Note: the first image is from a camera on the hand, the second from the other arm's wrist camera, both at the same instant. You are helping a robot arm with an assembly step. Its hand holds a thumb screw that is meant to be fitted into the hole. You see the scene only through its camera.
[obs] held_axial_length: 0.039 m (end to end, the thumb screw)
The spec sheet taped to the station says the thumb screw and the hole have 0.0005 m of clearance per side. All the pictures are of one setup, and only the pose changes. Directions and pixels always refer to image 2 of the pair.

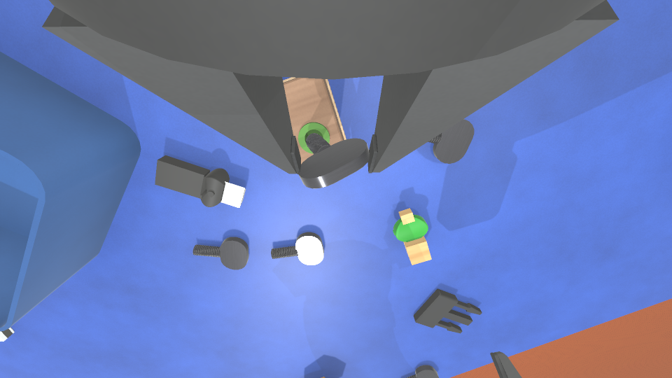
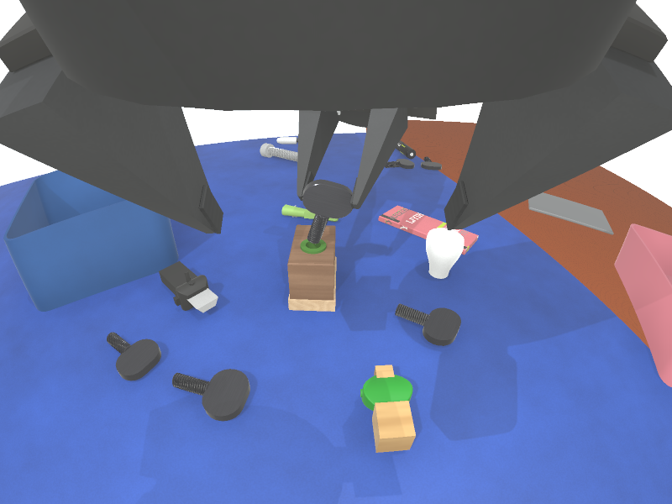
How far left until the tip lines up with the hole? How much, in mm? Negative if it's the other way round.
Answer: 0

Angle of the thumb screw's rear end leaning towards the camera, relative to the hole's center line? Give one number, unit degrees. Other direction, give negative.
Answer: +8.6

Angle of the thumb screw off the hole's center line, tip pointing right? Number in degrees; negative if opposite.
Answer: -16.9

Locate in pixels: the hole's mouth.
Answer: (313, 244)

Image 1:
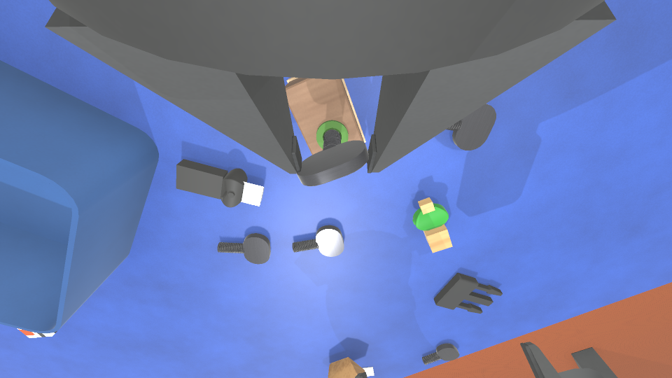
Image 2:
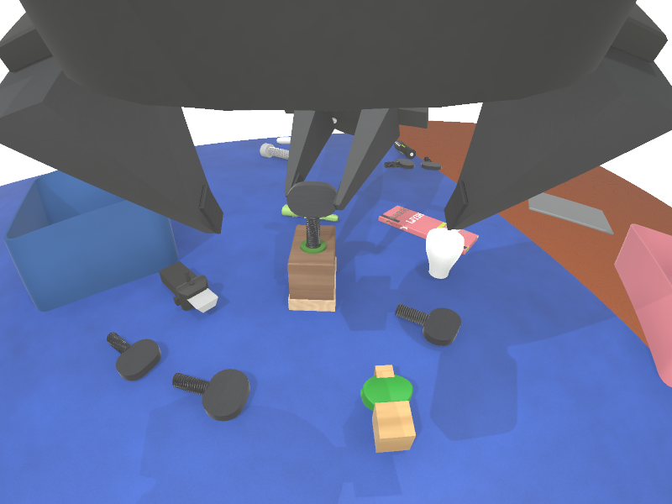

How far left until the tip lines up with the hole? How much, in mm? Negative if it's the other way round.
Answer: 0

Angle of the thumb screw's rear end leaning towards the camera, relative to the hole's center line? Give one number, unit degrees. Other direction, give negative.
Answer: 0.0

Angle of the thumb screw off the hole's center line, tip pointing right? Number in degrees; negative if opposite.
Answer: 0.0

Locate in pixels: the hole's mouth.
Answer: (313, 244)

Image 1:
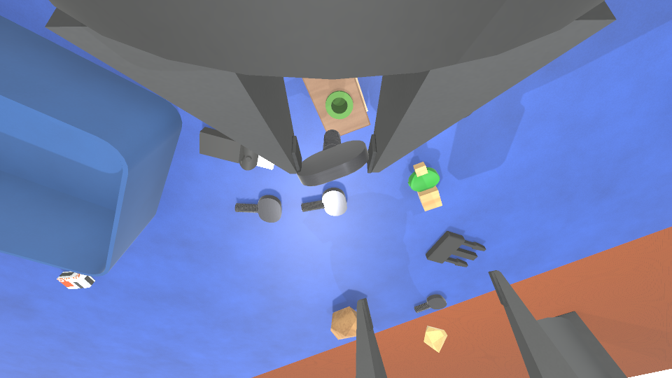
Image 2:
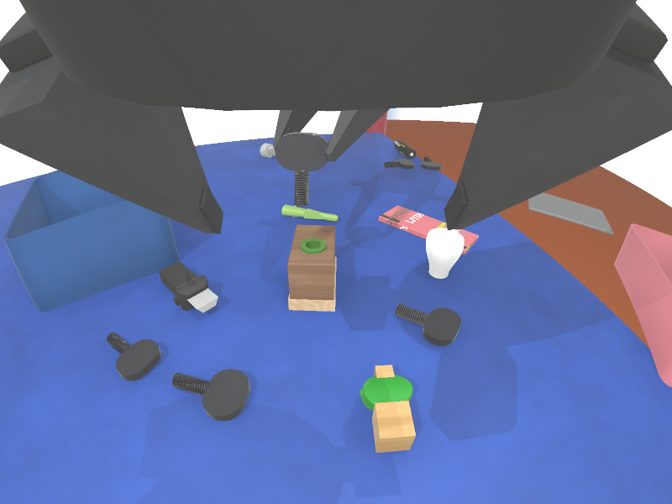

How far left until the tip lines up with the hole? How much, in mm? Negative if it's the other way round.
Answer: -6

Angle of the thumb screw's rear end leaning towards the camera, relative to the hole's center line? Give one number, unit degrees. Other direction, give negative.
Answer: -5.1

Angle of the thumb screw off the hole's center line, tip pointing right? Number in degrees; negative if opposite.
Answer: -2.3

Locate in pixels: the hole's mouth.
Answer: (313, 244)

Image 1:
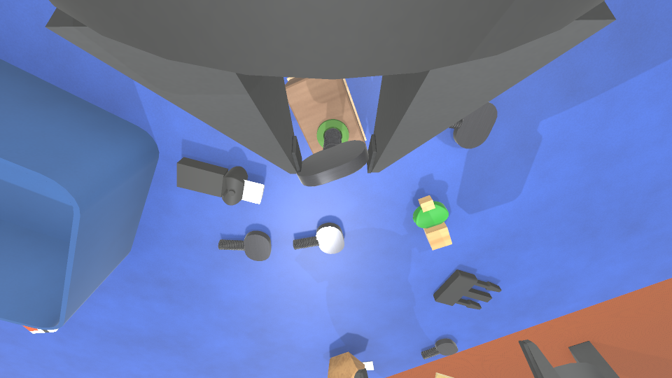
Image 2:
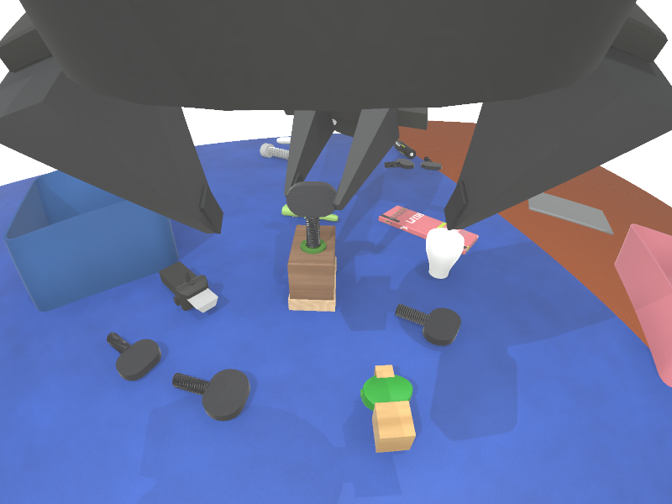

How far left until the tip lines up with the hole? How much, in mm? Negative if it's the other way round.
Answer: 0

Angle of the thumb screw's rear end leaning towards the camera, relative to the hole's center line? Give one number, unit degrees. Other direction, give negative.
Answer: 0.0

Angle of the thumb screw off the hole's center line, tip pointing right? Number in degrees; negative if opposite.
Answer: +0.7

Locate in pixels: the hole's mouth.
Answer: (313, 244)
